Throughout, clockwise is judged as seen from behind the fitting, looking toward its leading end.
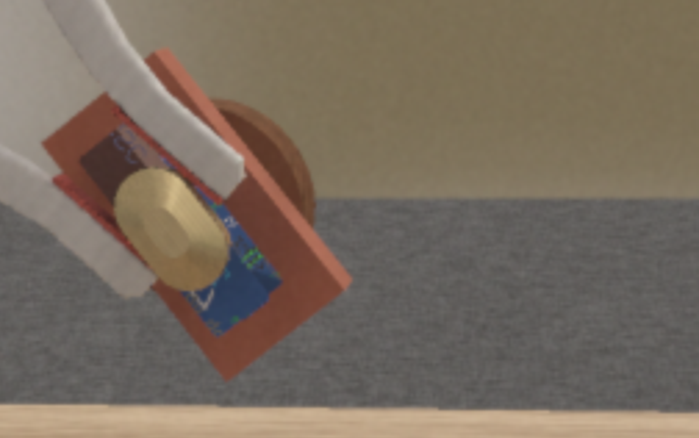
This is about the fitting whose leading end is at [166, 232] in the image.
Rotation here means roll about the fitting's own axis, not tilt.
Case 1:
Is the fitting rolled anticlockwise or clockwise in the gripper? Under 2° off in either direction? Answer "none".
anticlockwise
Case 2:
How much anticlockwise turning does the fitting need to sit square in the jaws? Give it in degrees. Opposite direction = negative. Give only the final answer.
-11
